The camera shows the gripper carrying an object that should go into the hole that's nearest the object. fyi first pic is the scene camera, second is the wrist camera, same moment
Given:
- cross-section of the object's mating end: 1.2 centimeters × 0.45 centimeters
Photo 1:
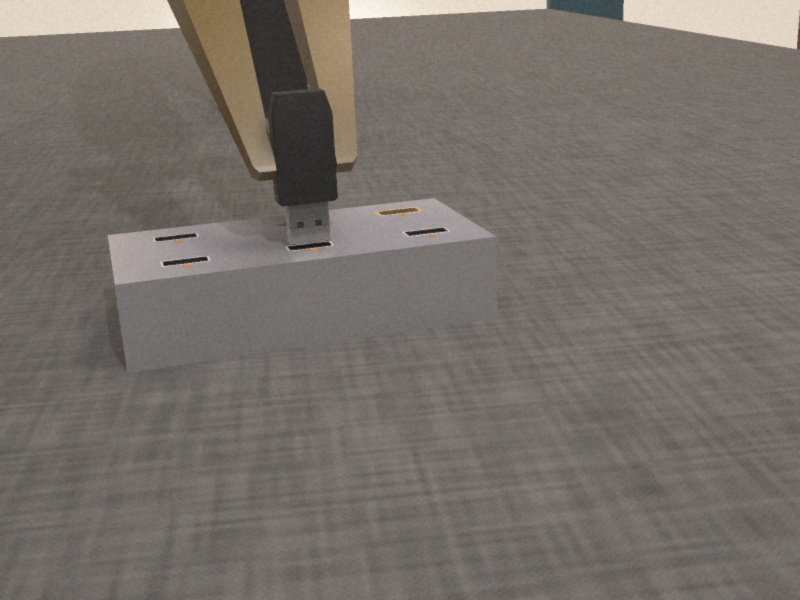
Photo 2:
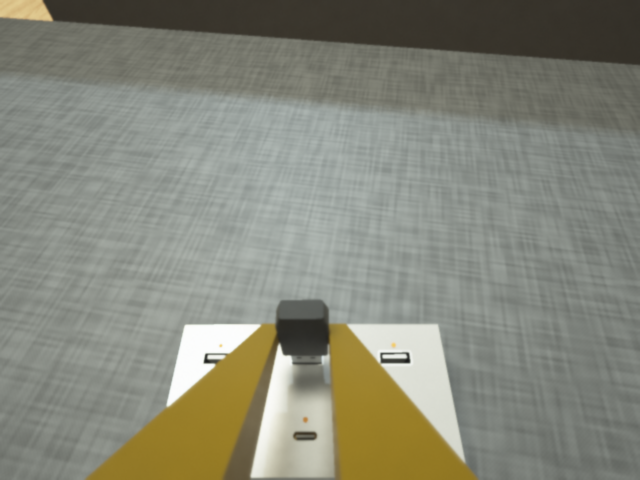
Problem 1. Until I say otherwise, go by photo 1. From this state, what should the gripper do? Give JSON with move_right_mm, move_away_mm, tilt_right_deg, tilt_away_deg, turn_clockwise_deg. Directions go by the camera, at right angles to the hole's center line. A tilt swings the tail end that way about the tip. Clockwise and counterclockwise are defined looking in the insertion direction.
{"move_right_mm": 0.0, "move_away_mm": -0.1, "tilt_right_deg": 0, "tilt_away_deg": 0, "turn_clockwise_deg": 0}
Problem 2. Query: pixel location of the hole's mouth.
(309, 246)
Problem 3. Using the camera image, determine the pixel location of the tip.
(309, 241)
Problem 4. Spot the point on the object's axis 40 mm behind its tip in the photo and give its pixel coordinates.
(299, 102)
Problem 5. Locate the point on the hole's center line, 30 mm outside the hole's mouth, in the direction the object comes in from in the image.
(302, 143)
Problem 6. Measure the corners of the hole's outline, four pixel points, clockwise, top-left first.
(287, 246), (328, 241), (332, 245), (290, 250)
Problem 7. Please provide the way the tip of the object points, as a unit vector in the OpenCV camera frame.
[0.04, 0.95, 0.32]
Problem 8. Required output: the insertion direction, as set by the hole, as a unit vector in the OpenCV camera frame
[0.04, 0.95, 0.32]
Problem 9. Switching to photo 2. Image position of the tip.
(306, 357)
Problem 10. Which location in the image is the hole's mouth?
(306, 358)
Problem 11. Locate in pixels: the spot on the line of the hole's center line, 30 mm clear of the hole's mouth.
(303, 328)
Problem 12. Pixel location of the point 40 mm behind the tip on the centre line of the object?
(301, 313)
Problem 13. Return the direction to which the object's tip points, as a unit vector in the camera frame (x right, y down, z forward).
[0.01, 0.60, 0.80]
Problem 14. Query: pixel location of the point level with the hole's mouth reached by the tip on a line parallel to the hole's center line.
(306, 358)
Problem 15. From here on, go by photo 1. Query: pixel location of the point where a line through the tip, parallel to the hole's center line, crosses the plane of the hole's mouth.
(309, 246)
